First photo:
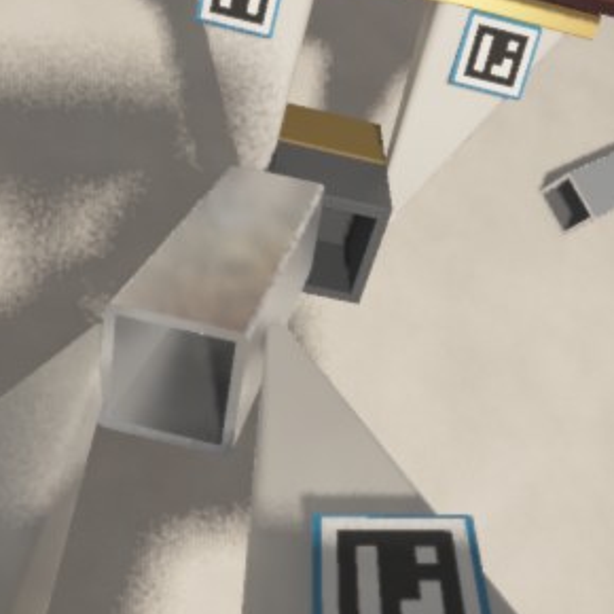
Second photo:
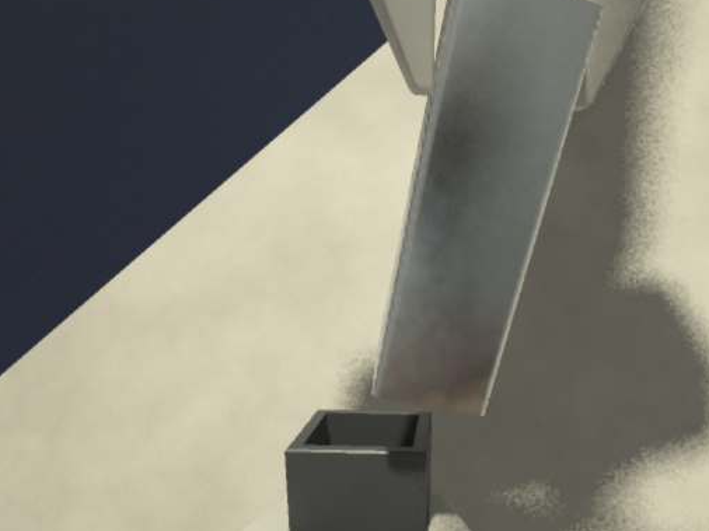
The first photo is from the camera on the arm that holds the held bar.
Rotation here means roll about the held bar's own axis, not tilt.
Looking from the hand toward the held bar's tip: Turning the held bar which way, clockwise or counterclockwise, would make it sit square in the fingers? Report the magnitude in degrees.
counterclockwise, 8.6°

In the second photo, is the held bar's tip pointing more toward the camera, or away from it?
away

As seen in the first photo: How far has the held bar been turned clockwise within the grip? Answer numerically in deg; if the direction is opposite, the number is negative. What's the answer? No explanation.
8.6
